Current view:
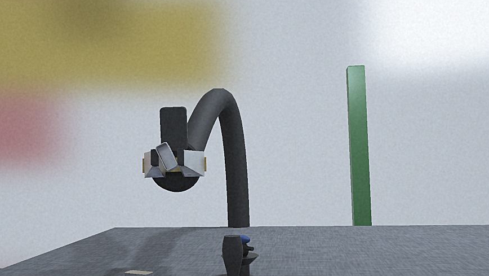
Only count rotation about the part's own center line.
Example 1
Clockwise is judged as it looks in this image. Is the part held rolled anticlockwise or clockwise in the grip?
Anticlockwise

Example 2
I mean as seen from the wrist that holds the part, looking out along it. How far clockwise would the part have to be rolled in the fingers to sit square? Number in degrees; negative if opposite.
-26
